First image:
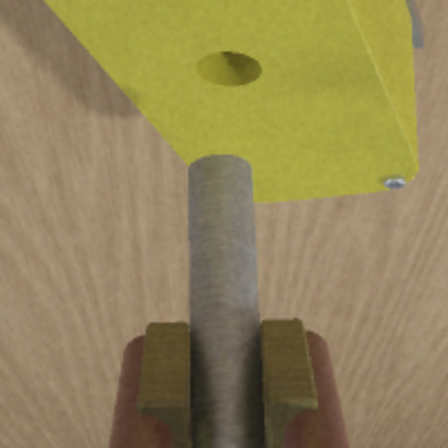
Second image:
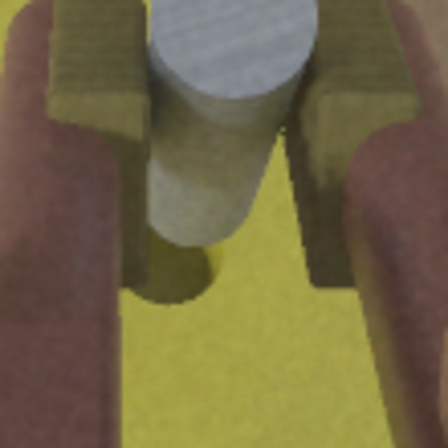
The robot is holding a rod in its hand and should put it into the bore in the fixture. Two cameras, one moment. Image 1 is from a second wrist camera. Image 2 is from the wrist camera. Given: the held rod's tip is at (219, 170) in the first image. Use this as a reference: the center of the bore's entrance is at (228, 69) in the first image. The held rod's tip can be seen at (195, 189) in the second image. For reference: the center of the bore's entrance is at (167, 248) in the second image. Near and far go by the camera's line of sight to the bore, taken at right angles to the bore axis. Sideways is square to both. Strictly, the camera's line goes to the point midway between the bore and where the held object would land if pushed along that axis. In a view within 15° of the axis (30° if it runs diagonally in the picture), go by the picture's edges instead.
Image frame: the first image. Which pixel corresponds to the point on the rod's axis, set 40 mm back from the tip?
(228, 433)

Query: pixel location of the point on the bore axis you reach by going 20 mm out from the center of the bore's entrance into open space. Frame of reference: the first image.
(223, 182)

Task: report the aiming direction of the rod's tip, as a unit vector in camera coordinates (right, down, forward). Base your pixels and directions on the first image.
[-0.02, -0.85, 0.52]

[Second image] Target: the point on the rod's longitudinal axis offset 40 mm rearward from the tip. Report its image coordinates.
(224, 58)

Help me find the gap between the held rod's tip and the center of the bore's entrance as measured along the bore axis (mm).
17.6 mm

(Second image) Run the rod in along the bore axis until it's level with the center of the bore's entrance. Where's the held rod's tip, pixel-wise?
(173, 241)

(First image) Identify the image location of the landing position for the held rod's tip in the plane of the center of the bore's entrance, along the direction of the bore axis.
(224, 71)

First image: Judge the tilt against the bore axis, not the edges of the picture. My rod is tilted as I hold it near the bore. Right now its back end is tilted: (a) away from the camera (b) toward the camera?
b

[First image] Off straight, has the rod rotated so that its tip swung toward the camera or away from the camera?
Away from the camera

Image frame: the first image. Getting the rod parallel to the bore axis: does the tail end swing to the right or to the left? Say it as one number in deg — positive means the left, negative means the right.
4

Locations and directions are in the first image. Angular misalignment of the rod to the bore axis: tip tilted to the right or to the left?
left

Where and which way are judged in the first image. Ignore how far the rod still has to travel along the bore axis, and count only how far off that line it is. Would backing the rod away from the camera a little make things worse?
Yes

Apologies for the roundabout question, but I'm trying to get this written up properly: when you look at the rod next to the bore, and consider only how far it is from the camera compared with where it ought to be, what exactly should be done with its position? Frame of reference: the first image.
Move it closer to the camera

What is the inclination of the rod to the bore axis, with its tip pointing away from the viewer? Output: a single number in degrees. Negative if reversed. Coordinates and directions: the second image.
5

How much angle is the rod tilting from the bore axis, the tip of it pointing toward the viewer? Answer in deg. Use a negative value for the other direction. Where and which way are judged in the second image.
-5
